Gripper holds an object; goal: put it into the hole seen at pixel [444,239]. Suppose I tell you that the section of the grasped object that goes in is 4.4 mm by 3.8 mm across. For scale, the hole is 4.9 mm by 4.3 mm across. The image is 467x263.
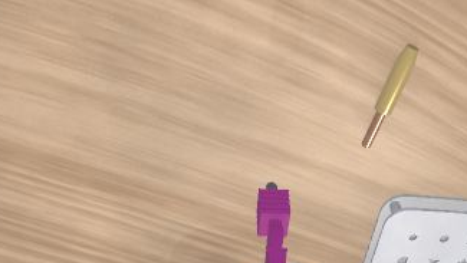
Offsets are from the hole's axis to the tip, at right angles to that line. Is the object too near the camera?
Yes
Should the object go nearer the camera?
No
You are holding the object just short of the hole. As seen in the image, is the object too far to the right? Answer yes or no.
No
